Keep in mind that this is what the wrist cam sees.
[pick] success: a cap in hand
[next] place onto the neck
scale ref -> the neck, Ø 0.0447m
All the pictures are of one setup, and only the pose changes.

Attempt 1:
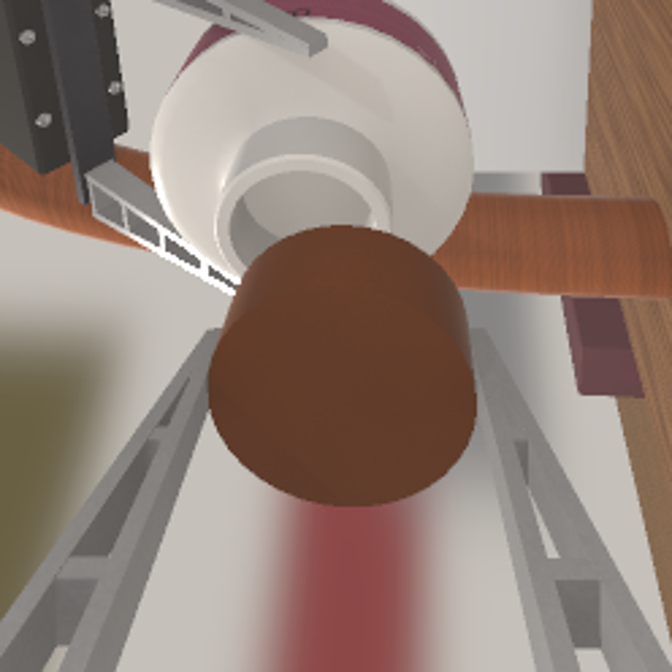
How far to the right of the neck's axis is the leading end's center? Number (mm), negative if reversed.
12.1
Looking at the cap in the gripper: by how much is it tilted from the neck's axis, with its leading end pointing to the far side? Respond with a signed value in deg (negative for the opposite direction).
5
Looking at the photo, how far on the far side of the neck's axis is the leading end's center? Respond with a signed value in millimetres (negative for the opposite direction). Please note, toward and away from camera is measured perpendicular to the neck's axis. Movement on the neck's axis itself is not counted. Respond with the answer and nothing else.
-2.0

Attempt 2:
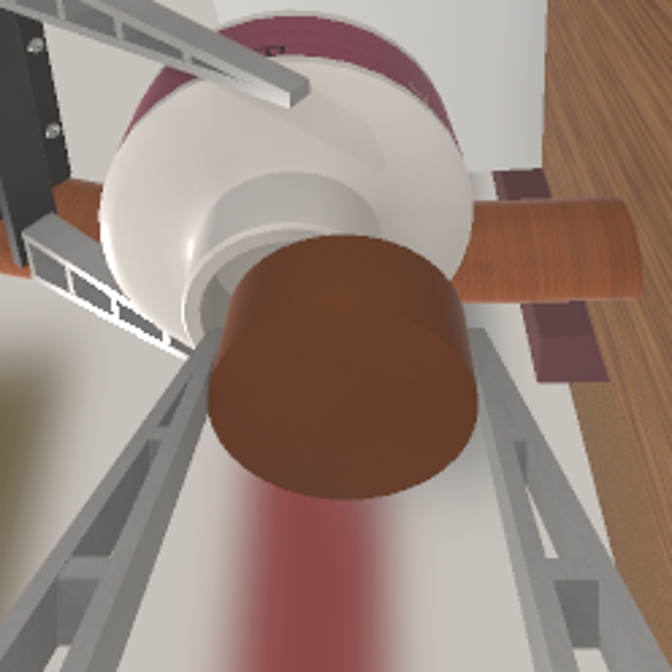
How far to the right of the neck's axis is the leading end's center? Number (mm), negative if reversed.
12.1
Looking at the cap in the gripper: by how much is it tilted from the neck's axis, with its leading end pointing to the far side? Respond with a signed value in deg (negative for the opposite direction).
-1
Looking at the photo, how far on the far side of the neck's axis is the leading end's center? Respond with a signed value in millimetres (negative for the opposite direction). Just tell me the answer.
-0.3

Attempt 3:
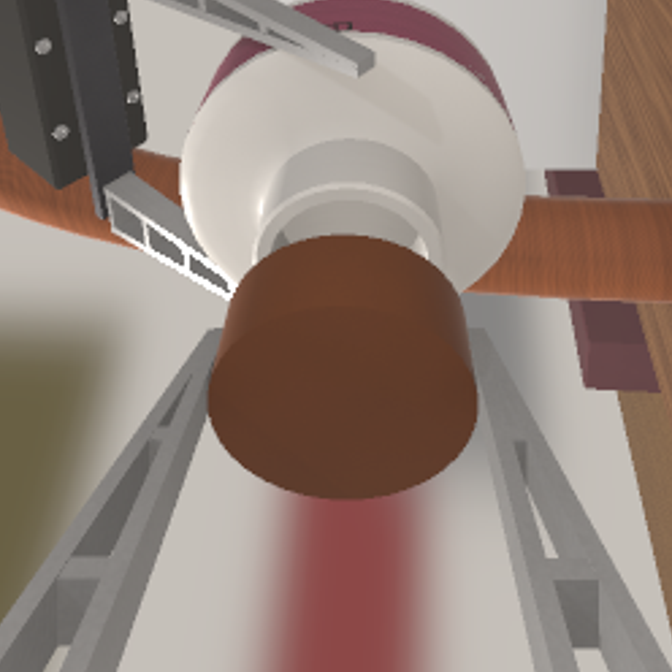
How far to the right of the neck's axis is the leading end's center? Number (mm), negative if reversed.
0.0
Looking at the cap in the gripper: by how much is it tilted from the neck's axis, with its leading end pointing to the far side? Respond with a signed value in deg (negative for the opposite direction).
0
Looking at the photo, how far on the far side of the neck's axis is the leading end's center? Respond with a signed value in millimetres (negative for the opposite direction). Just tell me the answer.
0.0

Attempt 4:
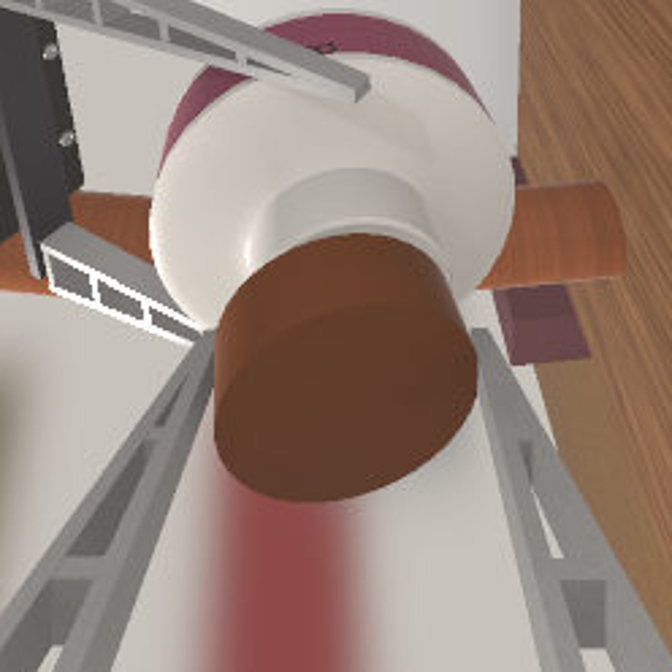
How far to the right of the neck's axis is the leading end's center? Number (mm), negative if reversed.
-4.1
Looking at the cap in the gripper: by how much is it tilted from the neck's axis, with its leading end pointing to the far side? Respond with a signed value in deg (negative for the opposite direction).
-1
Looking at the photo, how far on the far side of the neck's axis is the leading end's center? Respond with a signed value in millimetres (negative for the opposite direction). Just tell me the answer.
-0.9

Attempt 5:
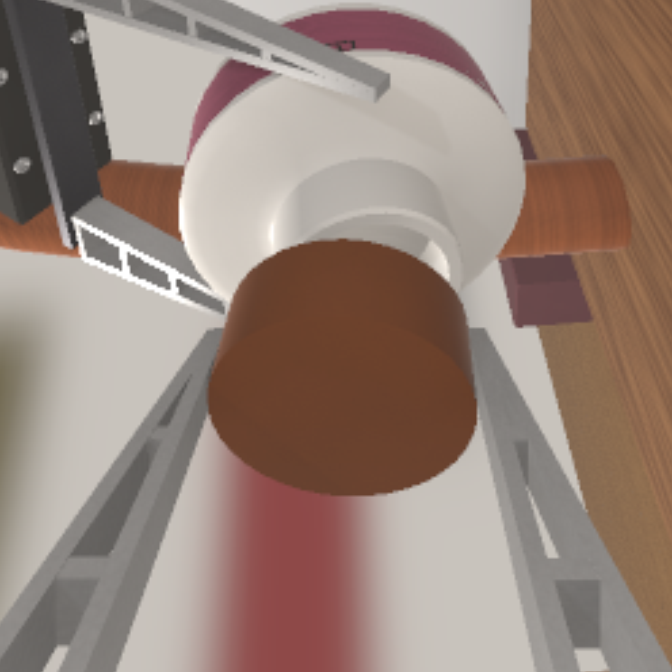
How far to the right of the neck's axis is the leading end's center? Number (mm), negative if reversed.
-6.3
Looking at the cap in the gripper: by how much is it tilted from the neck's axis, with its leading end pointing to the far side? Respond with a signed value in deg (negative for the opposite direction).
1
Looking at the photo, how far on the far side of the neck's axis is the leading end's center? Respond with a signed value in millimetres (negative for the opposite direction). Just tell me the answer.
-5.6

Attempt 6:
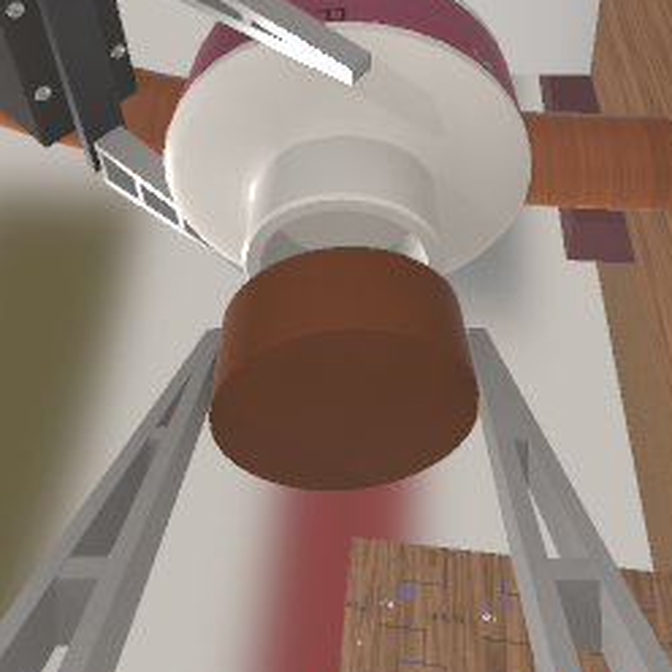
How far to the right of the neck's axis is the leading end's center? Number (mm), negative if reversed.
0.4
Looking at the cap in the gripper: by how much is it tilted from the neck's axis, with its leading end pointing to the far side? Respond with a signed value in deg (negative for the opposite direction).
3
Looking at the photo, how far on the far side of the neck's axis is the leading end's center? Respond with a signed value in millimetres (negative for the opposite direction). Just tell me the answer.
3.4

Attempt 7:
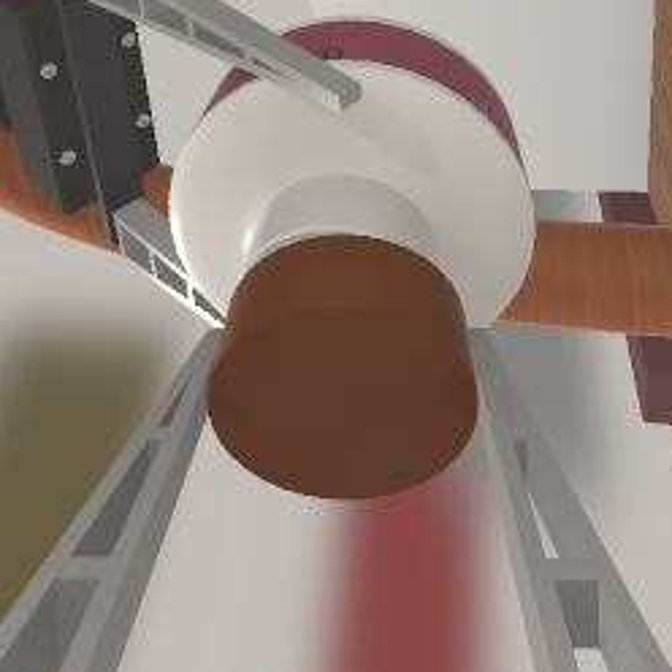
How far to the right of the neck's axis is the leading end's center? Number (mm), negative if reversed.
2.5
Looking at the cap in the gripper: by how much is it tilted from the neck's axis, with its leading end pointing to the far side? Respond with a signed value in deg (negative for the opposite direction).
-1
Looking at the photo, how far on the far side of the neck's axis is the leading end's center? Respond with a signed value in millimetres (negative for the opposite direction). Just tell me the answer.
-1.8

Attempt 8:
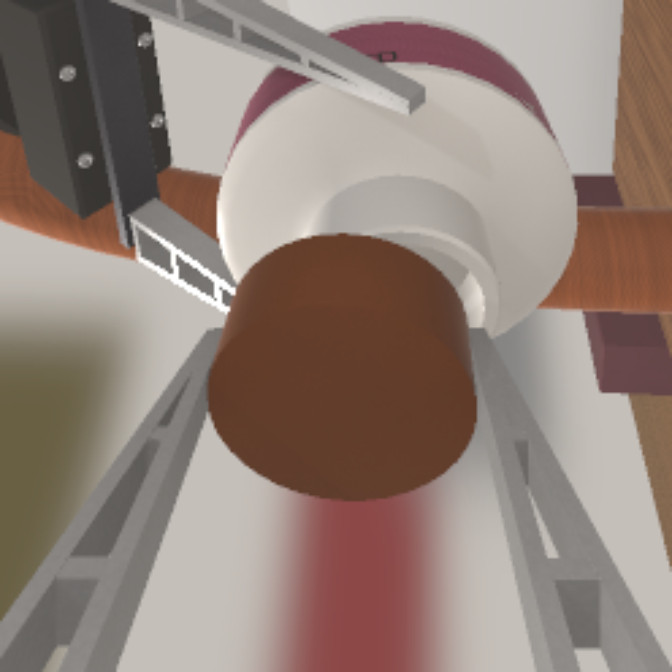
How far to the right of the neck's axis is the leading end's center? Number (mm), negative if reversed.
-11.1
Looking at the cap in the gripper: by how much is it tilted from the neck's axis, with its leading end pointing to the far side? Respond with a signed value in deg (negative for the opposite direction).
0
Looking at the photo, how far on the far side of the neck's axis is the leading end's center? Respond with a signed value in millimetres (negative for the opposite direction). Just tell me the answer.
-3.8
